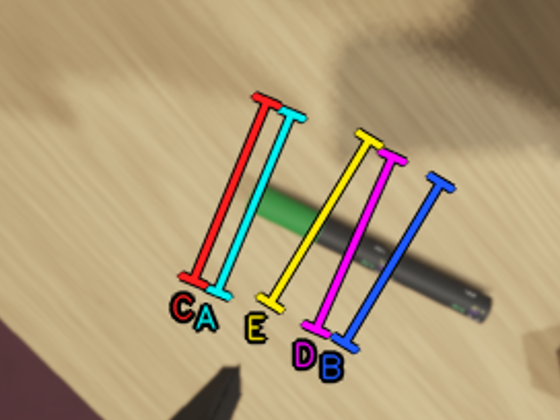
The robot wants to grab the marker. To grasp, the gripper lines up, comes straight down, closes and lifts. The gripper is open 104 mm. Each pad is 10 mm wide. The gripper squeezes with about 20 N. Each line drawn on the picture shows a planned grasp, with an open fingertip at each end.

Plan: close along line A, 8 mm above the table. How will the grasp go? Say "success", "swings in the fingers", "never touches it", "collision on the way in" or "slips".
success
